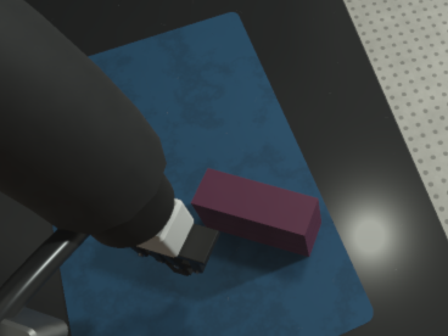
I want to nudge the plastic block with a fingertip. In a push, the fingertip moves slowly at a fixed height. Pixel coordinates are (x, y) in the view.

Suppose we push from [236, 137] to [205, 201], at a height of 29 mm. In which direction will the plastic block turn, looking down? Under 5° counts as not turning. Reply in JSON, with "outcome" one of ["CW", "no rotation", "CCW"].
{"outcome": "CCW"}
